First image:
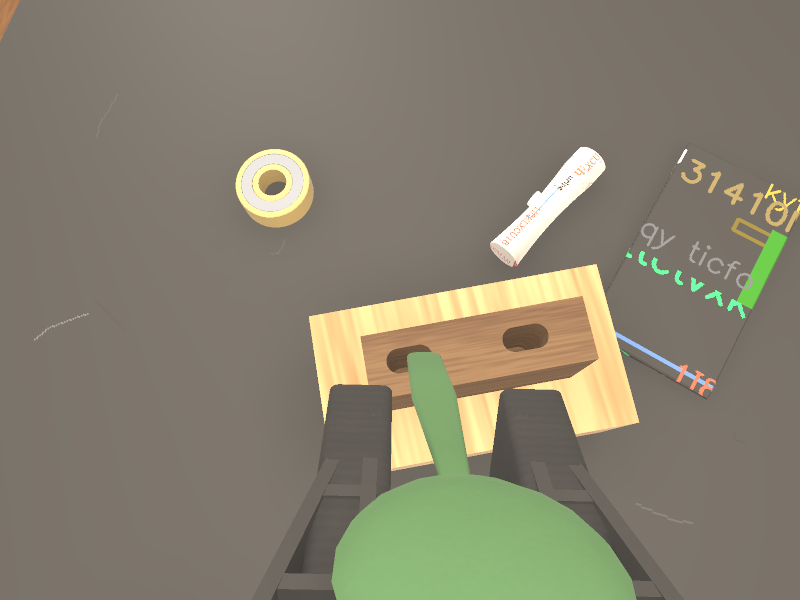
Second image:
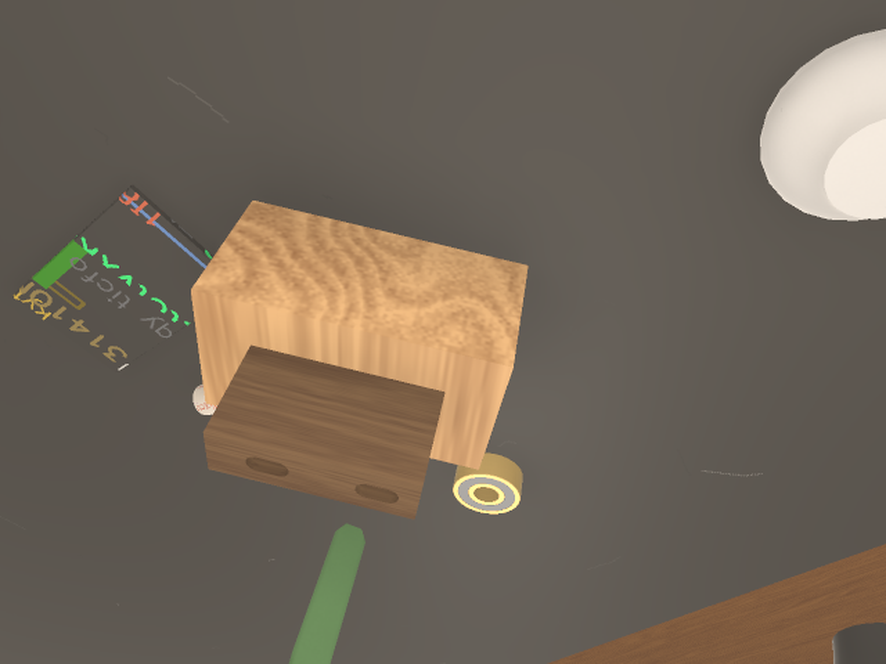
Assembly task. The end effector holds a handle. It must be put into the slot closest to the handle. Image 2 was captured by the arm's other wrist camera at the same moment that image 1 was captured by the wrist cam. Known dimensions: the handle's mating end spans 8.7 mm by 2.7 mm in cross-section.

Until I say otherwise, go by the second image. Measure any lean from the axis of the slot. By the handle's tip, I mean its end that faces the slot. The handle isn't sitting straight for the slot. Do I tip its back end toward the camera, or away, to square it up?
Away
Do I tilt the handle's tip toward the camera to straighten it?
Yes.
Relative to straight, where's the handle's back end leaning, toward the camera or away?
It's leaning toward the camera.
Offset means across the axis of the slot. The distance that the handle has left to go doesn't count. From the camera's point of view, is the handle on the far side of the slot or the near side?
The near side
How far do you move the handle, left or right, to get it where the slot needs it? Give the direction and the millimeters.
3.6 mm right
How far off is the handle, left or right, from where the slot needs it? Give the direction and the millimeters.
3.6 mm left
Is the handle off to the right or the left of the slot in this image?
The left
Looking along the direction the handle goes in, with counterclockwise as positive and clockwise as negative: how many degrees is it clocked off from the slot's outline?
-10°
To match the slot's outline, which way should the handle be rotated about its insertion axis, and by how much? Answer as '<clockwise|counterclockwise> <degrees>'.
counterclockwise 10
